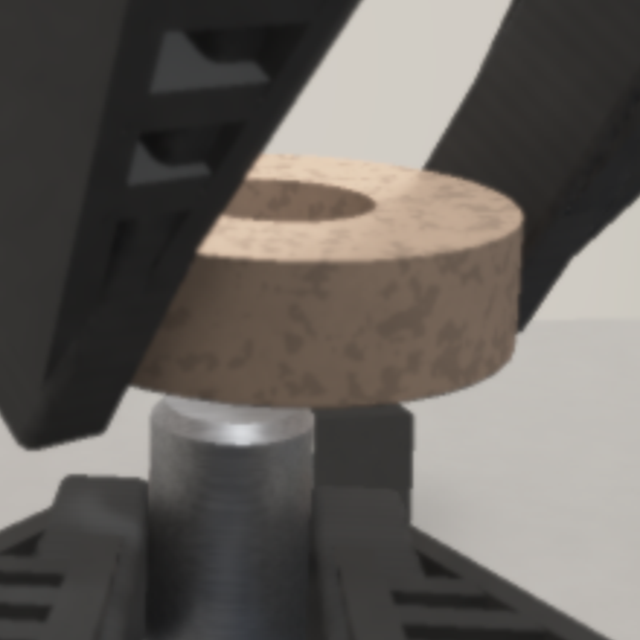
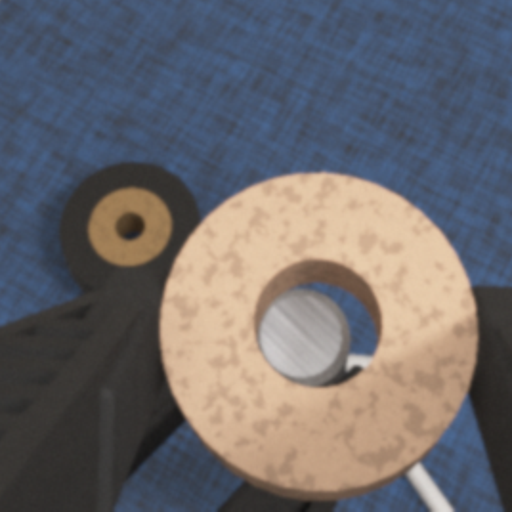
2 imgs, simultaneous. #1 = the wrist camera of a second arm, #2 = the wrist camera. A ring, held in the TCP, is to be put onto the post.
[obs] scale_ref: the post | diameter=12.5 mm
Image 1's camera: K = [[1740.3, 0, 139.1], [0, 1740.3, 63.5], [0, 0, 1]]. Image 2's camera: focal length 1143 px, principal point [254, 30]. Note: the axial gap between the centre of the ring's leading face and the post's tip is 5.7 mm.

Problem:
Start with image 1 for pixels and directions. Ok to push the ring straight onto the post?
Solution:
Not yet. Move the ring 2.9 mm left. Then guide it straight on.
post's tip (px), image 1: [232, 400]
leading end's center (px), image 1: [273, 330]
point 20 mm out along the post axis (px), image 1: [241, 142]
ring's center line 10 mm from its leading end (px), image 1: [278, 200]
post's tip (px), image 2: [300, 335]
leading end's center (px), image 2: [317, 342]
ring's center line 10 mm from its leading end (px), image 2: [317, 321]
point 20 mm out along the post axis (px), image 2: [300, 292]
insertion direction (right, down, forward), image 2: [0.04, 0.47, 0.88]
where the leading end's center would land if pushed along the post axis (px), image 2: [316, 352]
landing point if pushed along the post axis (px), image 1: [271, 403]
